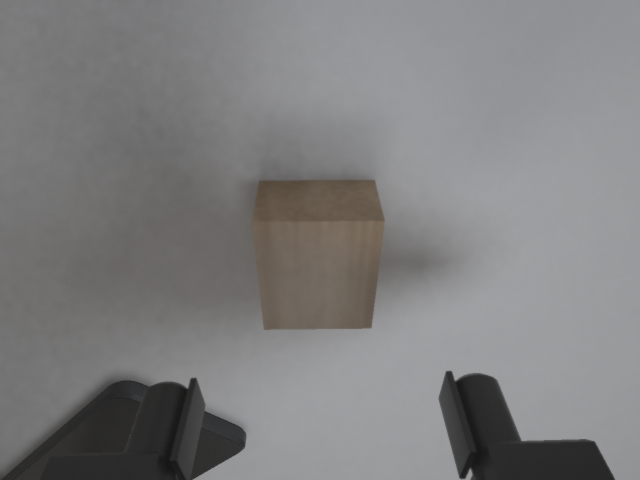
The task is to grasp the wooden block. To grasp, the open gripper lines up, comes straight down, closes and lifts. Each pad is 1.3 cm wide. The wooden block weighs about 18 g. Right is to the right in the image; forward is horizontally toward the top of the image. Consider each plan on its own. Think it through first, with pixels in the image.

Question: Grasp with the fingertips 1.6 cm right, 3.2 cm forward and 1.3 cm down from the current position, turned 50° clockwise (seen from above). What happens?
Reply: Open fingertips: (297, 174) and (452, 326)
Their height above the table: 3.3 cm
Way in: clear.
Between the pads: nothing. They close 1.2 cm short of it.
Answer: The fingers miss it, and close on air.

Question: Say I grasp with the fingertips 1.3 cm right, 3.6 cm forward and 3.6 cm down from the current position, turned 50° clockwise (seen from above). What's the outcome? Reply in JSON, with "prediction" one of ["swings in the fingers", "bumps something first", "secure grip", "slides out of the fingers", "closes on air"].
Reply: Open fingertips: (290, 114) and (427, 262)
Their height above the table: 1.0 cm
Way in: clear.
The fingers overlap it by 1.1 cm from their tips.
They meet a corner or a slope.
That's too steep for friction to hold.
Answer: {"prediction": "slides out of the fingers"}
